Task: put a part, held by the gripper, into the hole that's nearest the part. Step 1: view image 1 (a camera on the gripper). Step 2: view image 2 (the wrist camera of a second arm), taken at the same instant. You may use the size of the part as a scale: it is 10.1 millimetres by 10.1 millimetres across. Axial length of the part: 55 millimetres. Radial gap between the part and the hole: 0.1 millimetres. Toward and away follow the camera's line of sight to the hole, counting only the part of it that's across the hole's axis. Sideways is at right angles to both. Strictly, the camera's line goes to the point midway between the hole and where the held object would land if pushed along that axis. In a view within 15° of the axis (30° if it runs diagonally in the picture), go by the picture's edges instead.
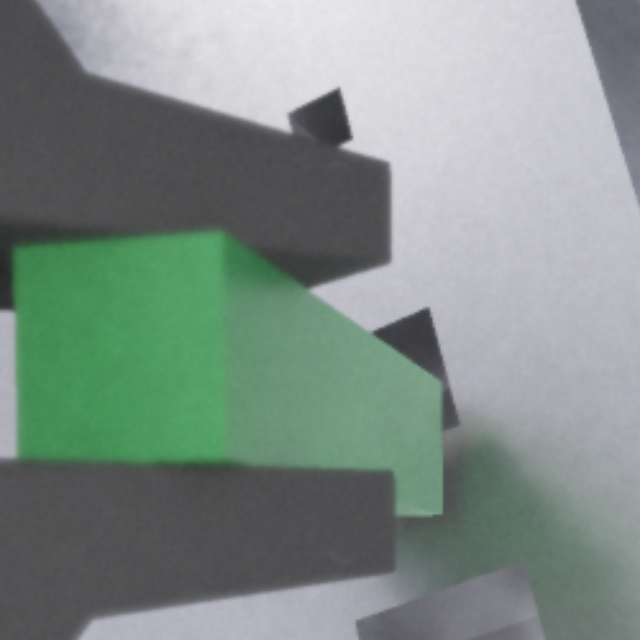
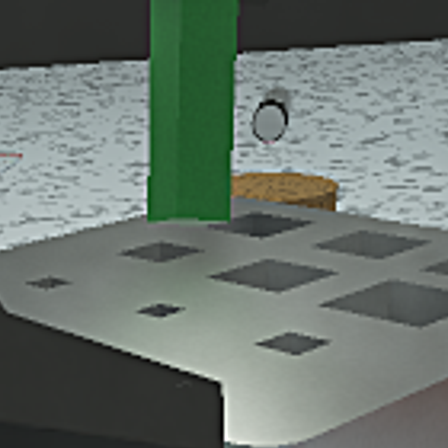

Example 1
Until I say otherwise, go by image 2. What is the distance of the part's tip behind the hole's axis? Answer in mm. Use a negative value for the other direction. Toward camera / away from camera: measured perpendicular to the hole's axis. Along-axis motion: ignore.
+3.8
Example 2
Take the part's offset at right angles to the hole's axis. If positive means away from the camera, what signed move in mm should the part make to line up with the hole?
-3.8 mm
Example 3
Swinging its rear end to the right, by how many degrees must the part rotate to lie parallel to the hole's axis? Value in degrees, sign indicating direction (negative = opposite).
-2
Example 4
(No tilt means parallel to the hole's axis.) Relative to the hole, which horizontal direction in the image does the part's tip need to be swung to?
Right
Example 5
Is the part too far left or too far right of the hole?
right
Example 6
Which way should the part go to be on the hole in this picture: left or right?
left
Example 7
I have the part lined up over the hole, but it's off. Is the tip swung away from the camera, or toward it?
Toward the camera.
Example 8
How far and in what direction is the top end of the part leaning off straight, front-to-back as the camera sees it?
16° away from the camera
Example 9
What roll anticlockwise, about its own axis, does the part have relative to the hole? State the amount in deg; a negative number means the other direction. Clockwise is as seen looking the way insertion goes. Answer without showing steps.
-17
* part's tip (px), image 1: (376, 450)
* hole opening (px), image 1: (386, 389)
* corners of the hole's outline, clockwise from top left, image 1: (316, 355), (429, 306), (460, 424), (343, 471)
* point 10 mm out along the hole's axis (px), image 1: (329, 353)
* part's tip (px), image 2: (188, 222)
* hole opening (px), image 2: (160, 251)
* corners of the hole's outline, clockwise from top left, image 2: (116, 253), (160, 241), (204, 250), (160, 262)
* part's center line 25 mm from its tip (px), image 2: (192, 49)
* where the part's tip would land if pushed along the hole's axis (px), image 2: (188, 245)
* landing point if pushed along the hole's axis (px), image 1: (396, 461)
